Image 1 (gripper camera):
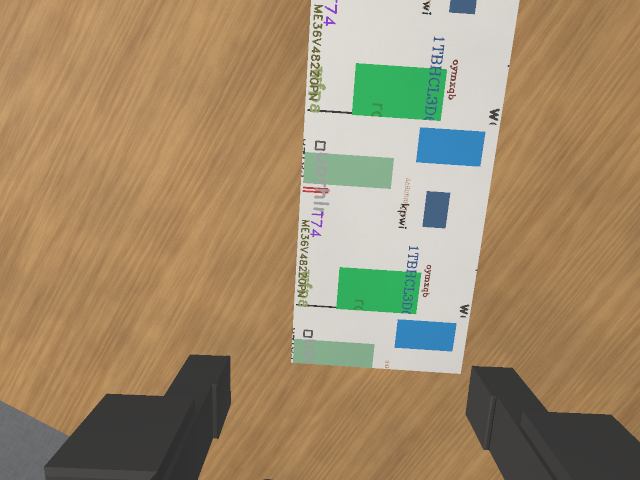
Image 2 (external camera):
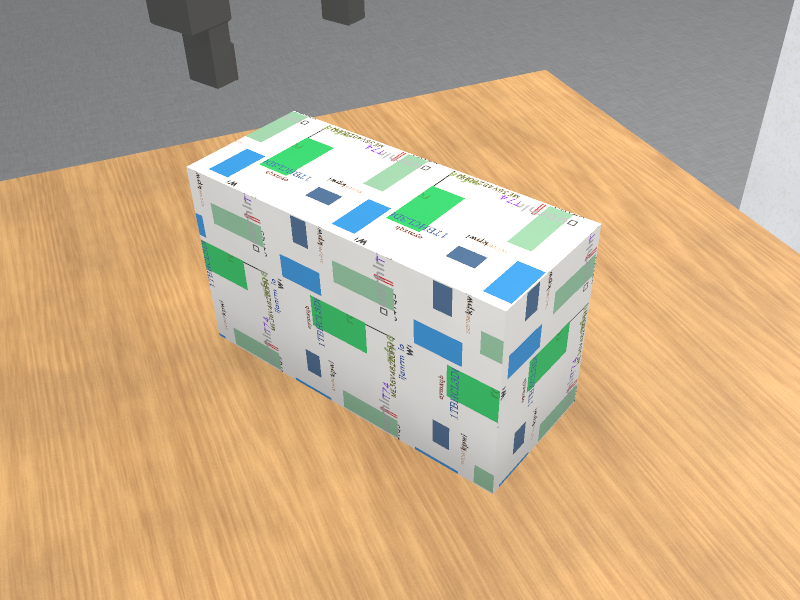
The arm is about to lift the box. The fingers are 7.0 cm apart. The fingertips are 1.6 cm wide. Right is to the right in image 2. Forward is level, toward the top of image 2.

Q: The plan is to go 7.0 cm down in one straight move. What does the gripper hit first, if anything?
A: The box
